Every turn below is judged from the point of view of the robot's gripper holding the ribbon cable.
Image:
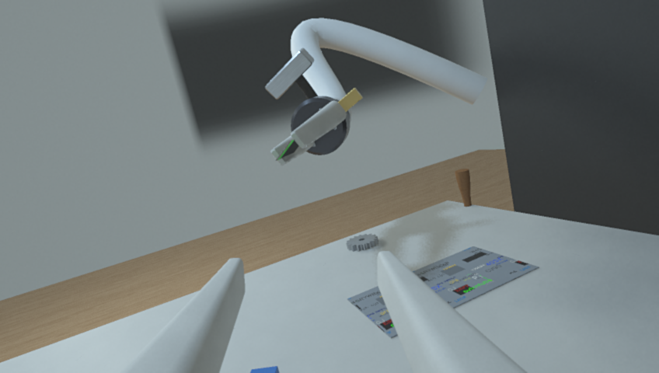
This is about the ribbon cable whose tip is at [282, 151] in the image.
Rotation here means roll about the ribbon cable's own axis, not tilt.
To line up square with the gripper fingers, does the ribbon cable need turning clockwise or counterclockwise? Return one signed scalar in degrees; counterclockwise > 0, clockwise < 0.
12
